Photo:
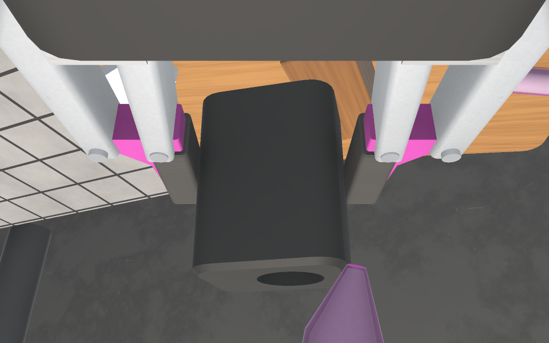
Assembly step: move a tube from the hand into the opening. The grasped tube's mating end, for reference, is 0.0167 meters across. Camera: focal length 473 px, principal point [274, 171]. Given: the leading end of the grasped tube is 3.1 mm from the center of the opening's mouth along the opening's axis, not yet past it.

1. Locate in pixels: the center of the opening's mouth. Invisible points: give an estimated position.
[290, 279]
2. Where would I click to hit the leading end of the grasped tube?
[356, 266]
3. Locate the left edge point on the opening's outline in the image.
[257, 280]
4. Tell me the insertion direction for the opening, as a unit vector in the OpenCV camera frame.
[-0.01, -0.91, 0.42]
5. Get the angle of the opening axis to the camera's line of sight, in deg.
78°
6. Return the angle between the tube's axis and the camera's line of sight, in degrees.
81°
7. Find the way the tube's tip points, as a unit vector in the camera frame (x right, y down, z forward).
[0.22, -0.93, 0.31]
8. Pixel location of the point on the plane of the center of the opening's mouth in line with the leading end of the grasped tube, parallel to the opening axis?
[355, 252]
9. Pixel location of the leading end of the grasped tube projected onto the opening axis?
[290, 290]
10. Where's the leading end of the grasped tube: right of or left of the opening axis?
right
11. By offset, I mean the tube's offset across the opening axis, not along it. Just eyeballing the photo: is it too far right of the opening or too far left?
It's too far right.
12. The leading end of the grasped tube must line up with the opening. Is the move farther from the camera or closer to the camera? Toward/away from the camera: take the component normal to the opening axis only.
farther
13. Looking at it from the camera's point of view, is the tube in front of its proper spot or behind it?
front
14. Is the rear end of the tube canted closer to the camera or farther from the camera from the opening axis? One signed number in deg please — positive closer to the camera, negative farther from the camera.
-5
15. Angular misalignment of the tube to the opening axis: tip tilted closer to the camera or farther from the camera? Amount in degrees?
closer, 5°
